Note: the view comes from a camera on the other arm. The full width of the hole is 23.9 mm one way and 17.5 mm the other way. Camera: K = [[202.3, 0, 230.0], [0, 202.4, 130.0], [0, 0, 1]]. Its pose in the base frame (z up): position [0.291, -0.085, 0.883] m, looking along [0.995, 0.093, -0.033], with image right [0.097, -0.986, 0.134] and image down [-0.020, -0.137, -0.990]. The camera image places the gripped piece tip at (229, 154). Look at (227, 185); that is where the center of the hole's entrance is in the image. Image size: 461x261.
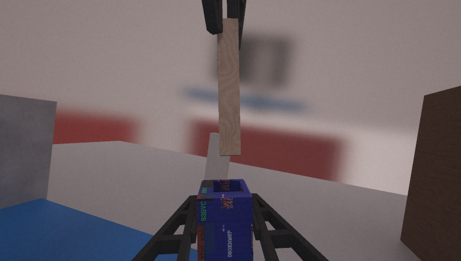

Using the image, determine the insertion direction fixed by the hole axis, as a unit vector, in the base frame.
[0.00, -0.15, -0.99]
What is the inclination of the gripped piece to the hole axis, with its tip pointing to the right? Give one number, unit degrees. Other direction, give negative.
0.5
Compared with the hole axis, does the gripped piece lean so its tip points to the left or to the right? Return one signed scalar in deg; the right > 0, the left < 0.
0.5
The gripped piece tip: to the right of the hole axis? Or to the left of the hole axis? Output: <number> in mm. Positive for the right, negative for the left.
1.6
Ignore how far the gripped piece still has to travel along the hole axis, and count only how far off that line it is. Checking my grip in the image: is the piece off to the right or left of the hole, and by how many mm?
Right, 1.6 mm
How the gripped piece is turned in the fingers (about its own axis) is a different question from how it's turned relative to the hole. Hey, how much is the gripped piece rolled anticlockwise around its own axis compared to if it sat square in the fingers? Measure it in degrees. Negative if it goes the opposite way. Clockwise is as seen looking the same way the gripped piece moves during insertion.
26.5
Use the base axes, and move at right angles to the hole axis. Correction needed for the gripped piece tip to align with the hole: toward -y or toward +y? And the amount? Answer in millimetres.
1.4 mm +y
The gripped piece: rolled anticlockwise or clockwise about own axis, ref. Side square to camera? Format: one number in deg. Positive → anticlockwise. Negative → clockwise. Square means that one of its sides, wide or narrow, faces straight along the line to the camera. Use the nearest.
3.2
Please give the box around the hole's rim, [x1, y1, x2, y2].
[213, 180, 243, 191]
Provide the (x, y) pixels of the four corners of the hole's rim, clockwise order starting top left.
(213, 180), (239, 180), (243, 190), (213, 191)
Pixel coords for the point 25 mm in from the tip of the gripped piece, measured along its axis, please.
(228, 114)
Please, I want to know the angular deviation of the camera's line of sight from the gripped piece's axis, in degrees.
82.7
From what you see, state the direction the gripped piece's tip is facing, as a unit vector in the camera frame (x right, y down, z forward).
[0.02, 1.00, 0.01]
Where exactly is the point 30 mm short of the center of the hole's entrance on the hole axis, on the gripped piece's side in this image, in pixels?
(226, 138)
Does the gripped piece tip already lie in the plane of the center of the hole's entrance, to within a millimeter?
no
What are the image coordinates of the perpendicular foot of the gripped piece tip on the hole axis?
(226, 154)
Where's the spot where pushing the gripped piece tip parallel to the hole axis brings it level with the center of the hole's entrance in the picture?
(229, 184)
